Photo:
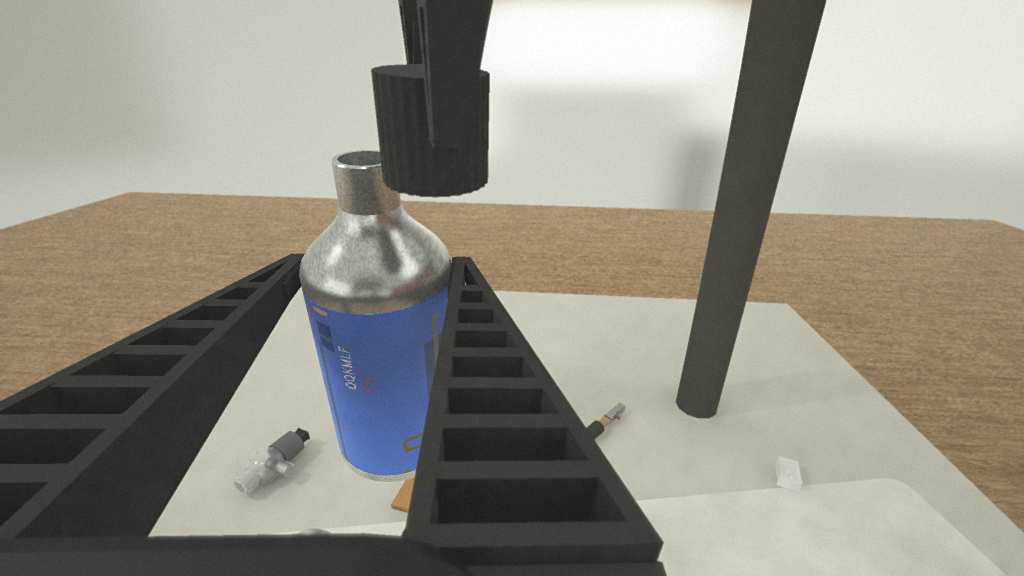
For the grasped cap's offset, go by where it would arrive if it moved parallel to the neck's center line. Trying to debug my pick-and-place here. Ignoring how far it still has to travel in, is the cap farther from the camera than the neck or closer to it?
Closer
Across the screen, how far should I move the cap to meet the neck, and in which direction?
17.4 mm to the left
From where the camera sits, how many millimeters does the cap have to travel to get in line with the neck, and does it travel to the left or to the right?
17.4 mm, to the left
